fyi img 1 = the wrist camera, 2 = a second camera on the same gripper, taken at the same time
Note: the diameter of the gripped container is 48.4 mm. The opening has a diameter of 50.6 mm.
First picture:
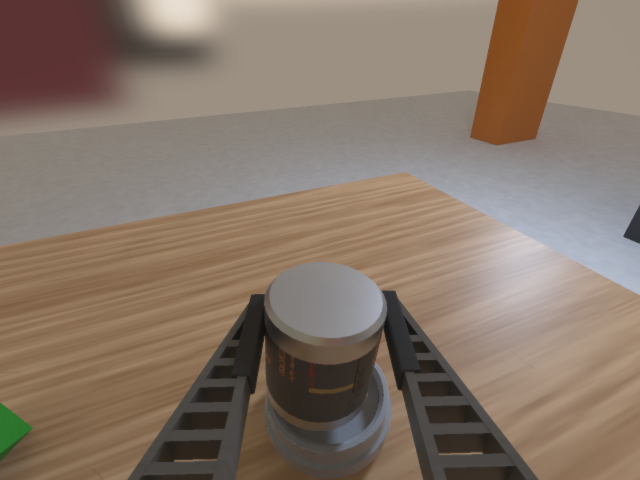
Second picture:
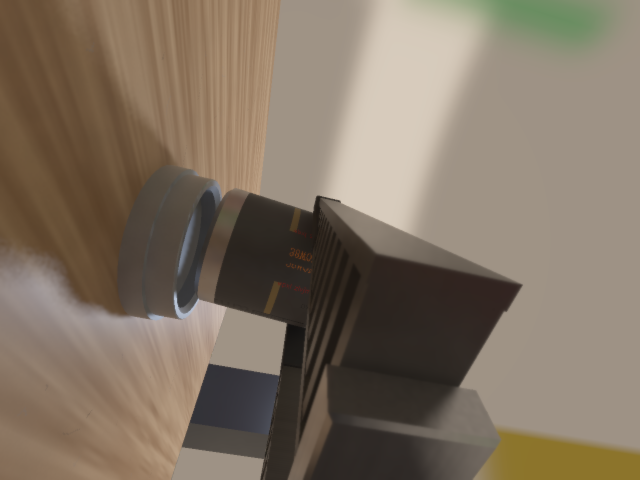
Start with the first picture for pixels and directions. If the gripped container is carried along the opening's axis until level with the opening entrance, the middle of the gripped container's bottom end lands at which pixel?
(317, 388)

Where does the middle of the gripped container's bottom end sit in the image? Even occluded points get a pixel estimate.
(317, 382)

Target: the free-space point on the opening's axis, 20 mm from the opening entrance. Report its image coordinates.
(326, 360)

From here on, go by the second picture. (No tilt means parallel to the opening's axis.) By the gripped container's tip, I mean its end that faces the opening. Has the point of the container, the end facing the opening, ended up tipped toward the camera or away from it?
Toward the camera

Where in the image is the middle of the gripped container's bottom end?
(214, 241)

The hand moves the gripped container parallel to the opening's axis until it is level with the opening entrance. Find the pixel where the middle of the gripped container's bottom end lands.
(202, 239)

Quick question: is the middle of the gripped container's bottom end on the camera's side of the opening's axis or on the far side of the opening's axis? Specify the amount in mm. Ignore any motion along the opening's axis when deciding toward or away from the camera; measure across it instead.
camera's side, 2.7 mm

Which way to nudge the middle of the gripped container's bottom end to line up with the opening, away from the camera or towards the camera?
away

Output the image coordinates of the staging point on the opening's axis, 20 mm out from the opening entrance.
(248, 258)

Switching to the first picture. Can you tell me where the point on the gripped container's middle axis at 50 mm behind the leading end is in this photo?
(325, 304)

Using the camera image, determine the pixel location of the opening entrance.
(327, 387)

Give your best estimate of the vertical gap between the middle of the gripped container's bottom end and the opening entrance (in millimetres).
4.9 mm

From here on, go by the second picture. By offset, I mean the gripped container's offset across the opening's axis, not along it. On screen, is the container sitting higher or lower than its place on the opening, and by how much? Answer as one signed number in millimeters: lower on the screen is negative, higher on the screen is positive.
+4.0 mm

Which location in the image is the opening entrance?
(202, 249)

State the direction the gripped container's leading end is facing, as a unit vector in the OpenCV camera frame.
[-0.95, -0.29, -0.14]

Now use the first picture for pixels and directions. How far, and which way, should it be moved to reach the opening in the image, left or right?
4.8 mm right
